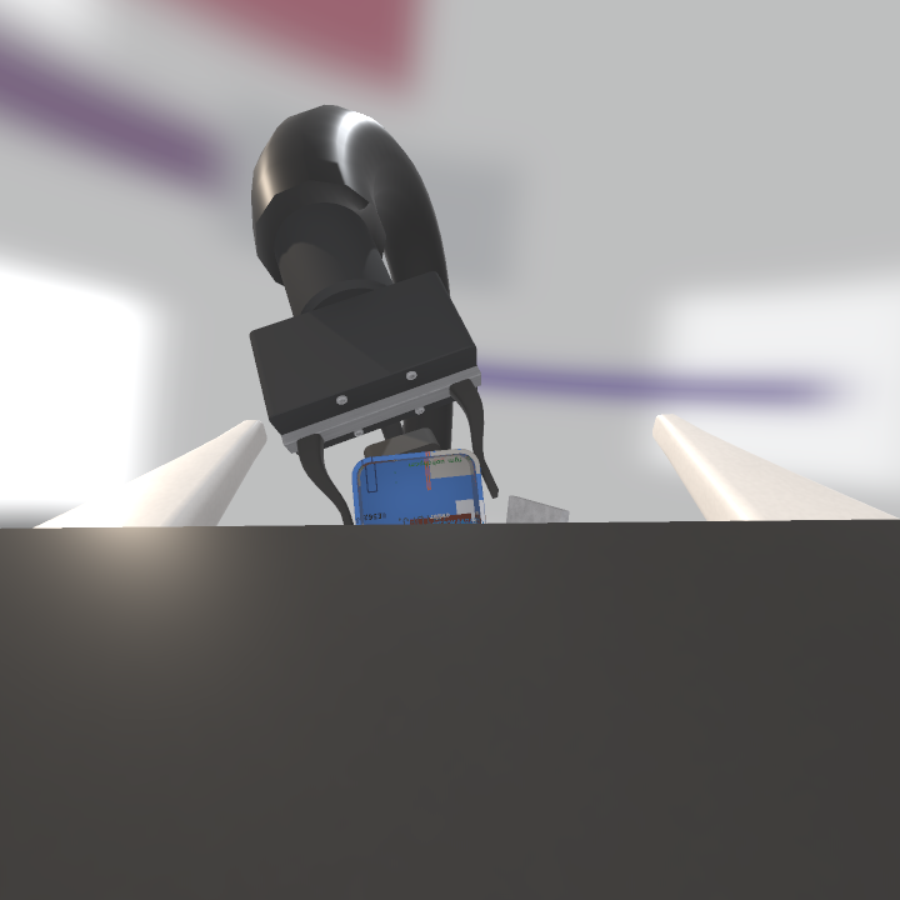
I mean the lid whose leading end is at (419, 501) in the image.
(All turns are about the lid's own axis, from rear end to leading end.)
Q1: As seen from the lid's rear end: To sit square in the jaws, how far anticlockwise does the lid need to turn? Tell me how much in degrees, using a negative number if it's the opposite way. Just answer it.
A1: -15
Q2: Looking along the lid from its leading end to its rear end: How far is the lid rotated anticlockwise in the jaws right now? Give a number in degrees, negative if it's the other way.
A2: -15
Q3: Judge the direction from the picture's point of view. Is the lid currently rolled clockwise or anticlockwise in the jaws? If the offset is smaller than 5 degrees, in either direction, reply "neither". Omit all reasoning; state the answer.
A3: Clockwise
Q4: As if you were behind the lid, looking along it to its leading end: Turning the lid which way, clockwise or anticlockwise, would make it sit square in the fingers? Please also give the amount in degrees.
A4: Clockwise, 15 degrees
